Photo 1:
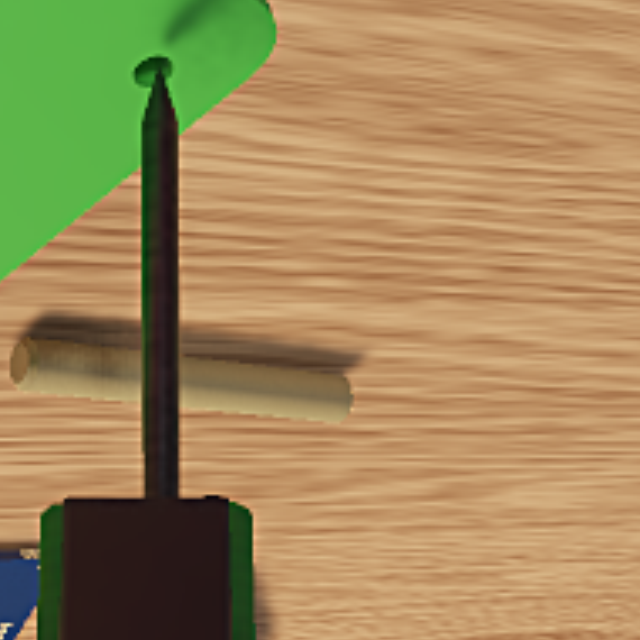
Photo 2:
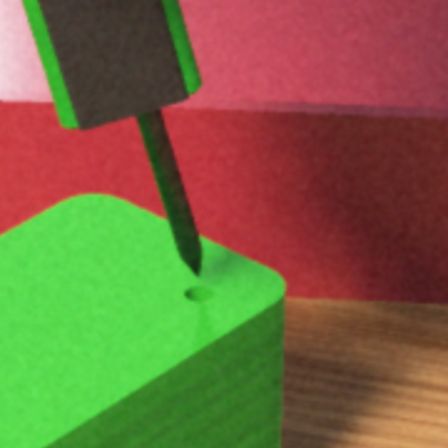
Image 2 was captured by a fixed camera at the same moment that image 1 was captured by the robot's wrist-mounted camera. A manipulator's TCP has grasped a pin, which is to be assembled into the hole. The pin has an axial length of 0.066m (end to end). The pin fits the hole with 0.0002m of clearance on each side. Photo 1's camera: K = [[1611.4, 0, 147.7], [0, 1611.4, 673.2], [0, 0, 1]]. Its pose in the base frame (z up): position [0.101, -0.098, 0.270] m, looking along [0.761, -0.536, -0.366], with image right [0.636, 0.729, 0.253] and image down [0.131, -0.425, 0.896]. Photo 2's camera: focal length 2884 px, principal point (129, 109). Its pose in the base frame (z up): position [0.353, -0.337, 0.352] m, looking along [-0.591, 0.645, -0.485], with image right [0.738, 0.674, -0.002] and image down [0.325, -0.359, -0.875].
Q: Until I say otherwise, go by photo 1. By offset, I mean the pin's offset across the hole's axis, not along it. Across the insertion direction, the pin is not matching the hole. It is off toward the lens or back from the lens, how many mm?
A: Toward the lens, 1 mm.

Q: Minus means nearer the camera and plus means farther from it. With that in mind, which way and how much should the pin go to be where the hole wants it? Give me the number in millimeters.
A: +1 mm

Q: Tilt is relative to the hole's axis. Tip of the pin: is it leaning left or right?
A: Right.

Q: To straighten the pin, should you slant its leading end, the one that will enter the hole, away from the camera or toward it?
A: away

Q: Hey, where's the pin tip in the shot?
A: (159, 69)

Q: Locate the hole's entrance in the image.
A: (153, 71)

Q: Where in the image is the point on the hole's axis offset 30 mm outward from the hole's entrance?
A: (268, 414)

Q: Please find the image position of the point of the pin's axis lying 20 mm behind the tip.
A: (160, 338)

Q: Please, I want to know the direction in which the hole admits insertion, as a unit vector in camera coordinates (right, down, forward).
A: [-0.25, -0.90, 0.37]

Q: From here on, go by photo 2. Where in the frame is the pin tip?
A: (198, 276)

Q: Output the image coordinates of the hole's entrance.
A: (198, 294)

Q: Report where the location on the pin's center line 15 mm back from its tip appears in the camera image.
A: (169, 183)

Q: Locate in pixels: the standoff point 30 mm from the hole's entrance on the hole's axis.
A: (201, 42)

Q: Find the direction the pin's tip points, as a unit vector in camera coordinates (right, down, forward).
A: [0.21, 0.67, 0.71]

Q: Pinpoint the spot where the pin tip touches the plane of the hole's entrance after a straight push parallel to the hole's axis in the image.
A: (198, 286)

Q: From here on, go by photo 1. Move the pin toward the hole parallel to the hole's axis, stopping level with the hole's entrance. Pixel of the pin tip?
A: (155, 56)
